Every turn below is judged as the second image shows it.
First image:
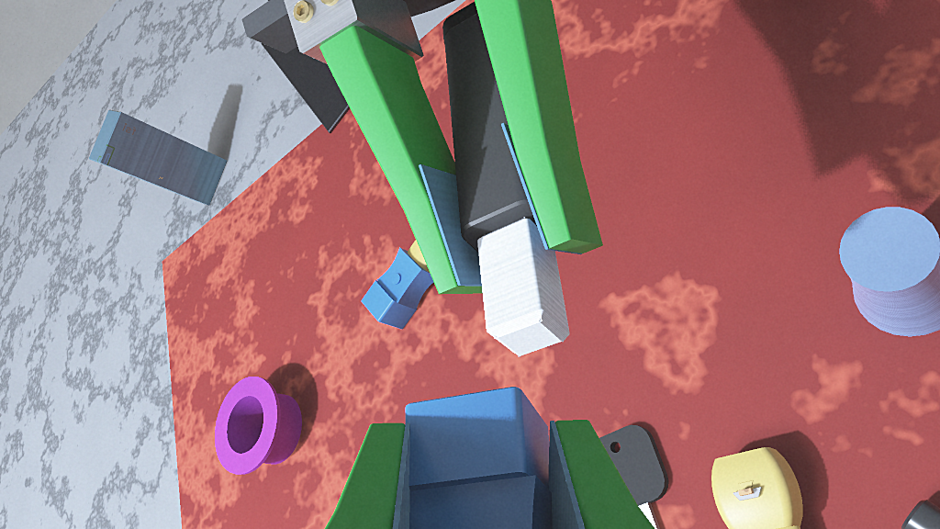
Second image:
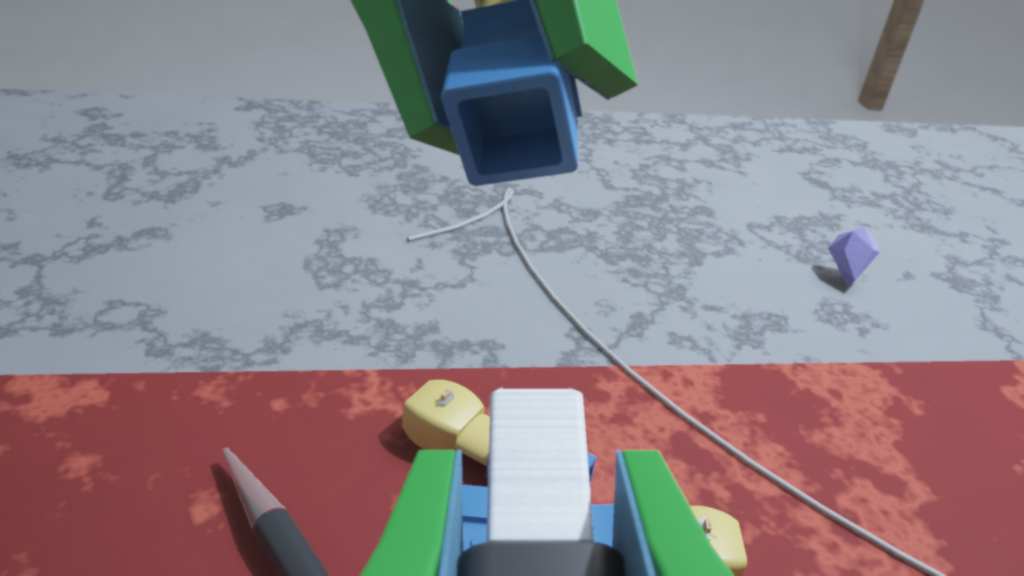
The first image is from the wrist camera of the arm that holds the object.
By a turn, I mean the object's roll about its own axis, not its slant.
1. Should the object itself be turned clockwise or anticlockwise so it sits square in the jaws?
Anticlockwise
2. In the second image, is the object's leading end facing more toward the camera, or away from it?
Toward
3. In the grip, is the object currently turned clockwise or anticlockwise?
Clockwise
